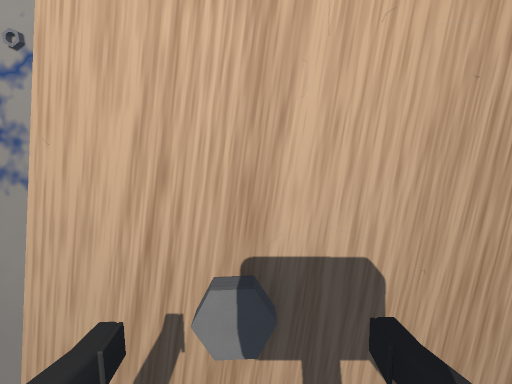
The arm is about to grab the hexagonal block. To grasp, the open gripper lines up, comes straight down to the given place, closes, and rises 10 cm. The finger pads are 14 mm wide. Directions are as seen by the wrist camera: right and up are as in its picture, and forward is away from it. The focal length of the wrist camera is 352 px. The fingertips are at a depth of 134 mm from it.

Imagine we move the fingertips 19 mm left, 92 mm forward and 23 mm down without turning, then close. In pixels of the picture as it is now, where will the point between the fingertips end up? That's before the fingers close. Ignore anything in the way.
[221, 313]

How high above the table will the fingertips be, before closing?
16 mm

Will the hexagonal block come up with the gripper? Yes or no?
Yes

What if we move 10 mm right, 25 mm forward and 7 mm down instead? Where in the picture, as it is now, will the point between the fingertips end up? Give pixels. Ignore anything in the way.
[271, 327]

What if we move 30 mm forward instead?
[248, 309]

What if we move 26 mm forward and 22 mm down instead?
[248, 361]

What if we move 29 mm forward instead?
[248, 310]

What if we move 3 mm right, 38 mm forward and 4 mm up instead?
[255, 296]

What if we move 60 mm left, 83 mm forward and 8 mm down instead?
[153, 294]

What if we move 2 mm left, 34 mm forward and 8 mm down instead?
[245, 322]
